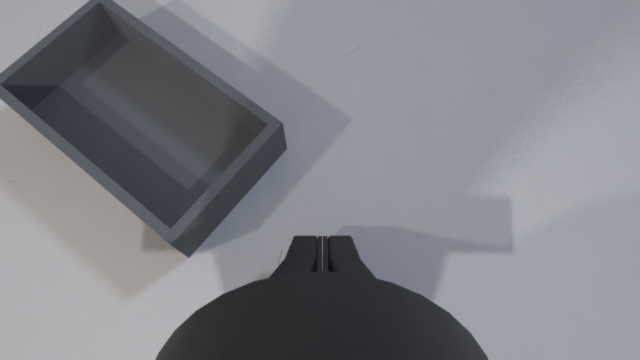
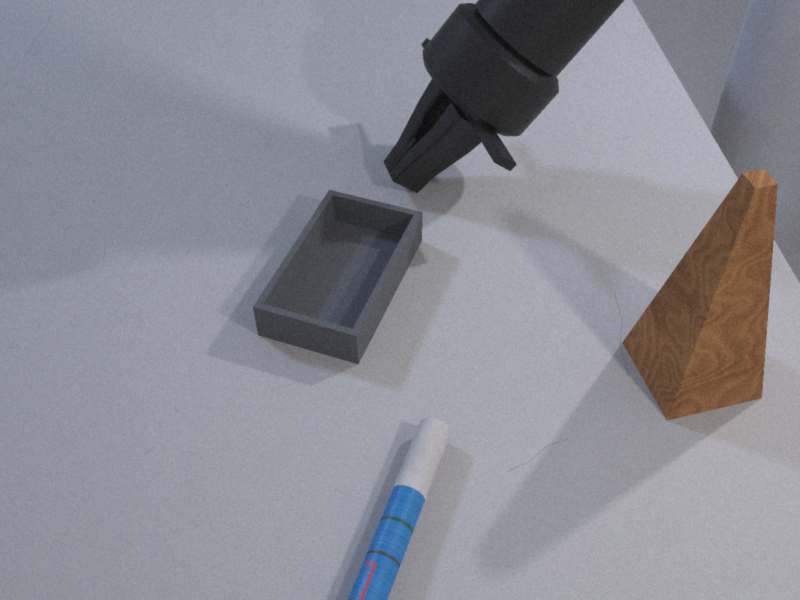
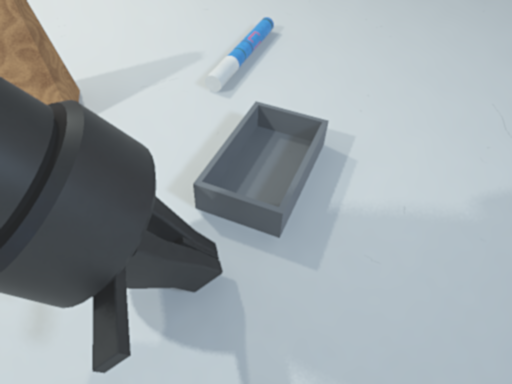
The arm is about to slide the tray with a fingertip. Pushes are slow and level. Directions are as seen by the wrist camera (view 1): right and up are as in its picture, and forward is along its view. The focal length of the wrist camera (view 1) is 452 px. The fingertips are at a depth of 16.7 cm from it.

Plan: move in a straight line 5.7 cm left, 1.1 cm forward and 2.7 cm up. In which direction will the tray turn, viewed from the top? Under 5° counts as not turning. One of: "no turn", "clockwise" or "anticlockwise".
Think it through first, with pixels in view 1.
The push goes from (322, 262) to (177, 188).
In view 1, it goes mostly left.
The center of mass is at (145, 122).
The push's line passes below the center of mass.
Pushing left, below the center of mass, turns it clockwise.
Answer: clockwise

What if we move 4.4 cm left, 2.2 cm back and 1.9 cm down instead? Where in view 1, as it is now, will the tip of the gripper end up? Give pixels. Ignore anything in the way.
(187, 334)

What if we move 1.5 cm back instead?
(322, 270)
